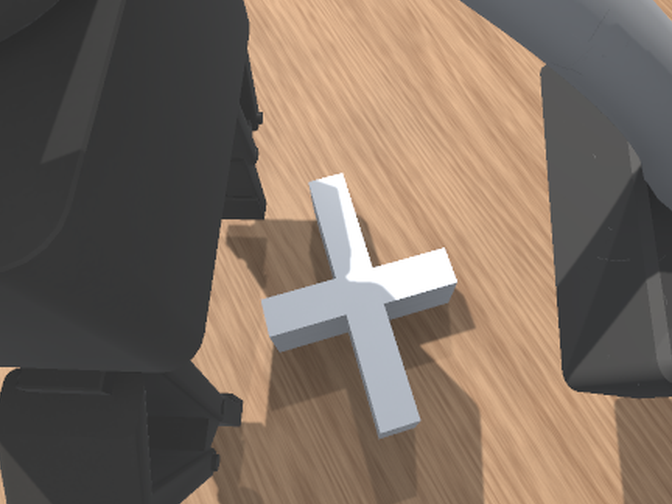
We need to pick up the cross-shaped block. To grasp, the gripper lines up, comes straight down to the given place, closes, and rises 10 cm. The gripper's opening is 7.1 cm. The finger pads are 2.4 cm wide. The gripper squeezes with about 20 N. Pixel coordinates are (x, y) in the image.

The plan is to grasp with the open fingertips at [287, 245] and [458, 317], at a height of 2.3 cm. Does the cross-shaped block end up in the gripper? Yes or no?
Yes
